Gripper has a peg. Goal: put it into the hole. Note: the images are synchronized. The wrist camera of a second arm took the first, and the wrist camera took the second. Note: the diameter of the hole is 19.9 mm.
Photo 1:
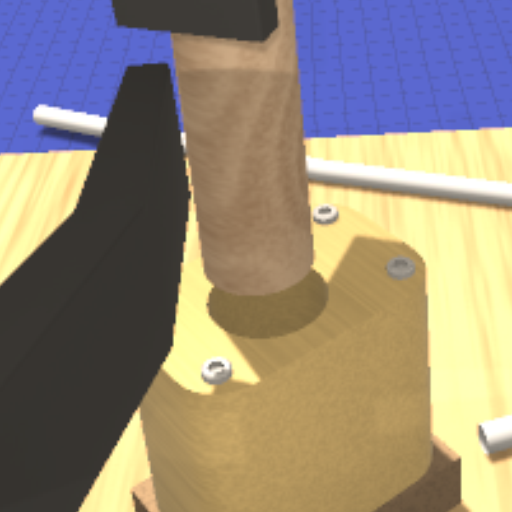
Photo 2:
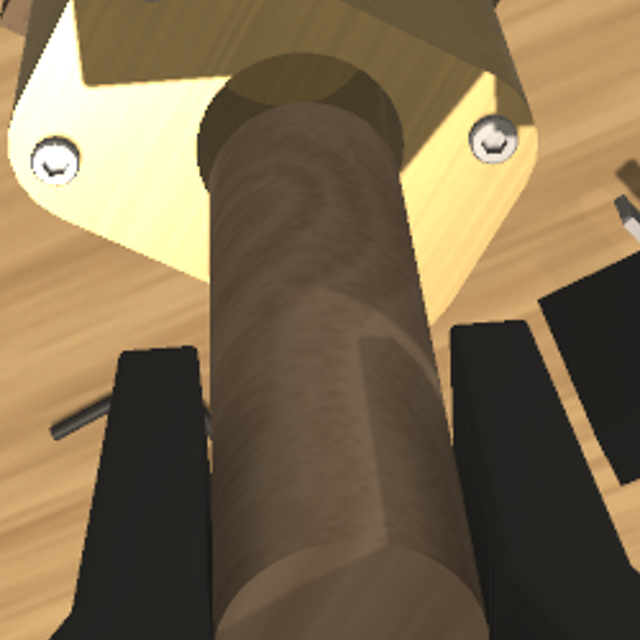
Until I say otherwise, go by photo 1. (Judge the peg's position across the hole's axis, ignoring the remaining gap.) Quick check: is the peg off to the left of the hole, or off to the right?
It's off to the left.
